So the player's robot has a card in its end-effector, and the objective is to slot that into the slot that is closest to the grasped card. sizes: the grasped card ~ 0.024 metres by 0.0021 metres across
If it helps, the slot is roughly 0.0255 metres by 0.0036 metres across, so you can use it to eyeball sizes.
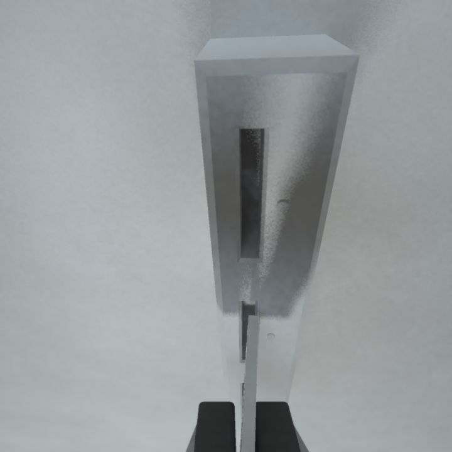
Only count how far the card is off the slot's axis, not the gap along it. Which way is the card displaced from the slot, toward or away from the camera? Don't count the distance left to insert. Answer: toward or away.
away
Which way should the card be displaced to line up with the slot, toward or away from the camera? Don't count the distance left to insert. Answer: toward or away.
toward
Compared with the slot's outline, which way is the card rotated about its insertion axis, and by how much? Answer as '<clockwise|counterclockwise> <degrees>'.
clockwise 2
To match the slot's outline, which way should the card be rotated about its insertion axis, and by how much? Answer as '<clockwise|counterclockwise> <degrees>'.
counterclockwise 2
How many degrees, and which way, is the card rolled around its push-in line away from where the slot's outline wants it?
2° clockwise.
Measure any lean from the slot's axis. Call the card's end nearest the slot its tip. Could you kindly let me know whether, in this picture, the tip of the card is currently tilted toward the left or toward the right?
The tip is tilted toward the right.
